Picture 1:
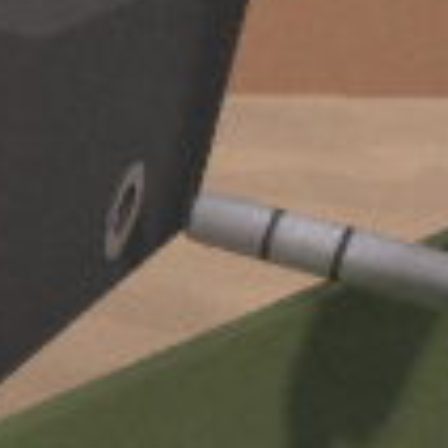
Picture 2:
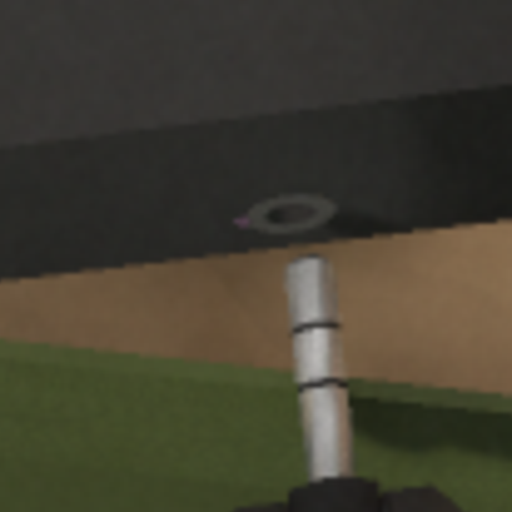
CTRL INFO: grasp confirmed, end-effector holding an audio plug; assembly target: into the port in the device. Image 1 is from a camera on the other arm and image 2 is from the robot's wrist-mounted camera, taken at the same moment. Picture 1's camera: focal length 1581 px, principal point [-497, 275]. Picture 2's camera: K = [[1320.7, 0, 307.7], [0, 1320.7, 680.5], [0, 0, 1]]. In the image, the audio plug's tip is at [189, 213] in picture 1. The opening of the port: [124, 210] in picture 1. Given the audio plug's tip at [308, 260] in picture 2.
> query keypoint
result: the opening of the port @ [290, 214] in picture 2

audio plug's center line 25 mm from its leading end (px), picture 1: [421, 275]
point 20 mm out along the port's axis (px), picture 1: [300, 258]
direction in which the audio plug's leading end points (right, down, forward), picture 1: [-0.78, -0.29, 0.55]
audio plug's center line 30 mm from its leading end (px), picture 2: [333, 488]
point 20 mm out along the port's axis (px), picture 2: [306, 364]
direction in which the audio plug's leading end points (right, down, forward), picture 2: [-0.11, -0.99, 0.05]
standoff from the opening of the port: 0.0069 m
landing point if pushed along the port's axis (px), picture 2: [302, 208]
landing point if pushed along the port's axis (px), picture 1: [131, 197]
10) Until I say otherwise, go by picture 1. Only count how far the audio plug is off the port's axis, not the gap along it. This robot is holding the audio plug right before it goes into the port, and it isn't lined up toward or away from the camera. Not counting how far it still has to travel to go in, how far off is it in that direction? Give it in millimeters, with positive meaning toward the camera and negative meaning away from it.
-1.2 mm
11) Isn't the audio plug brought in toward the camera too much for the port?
No
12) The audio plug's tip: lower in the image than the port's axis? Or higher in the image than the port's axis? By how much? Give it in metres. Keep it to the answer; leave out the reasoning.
higher, 0.0017 m
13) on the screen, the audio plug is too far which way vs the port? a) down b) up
b
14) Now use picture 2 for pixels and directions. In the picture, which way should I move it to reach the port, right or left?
left
